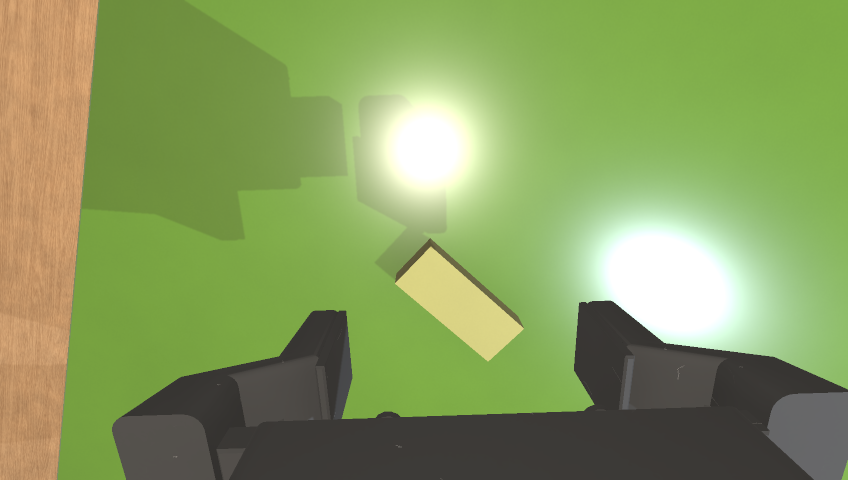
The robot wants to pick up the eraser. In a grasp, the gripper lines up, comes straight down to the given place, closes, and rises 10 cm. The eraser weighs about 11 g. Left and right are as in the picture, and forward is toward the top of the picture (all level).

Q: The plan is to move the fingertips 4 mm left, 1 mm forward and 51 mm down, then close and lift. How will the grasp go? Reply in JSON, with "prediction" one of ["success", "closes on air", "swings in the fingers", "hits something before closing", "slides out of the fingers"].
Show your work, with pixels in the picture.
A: Open fingertips: (360, 276) and (521, 270)
Their height above the table: 8 mm
Way in: clear.
The fingers overlap it by 4 mm from their tips.
Width at the pads: 35 mm
Once gripped, the pads press on it head-on.
Weight: about 11 g
Center of mass: (459, 300), 15 mm horizontally from the middle of where it's gripped
The pads can hold that.
Answer: {"prediction": "success"}
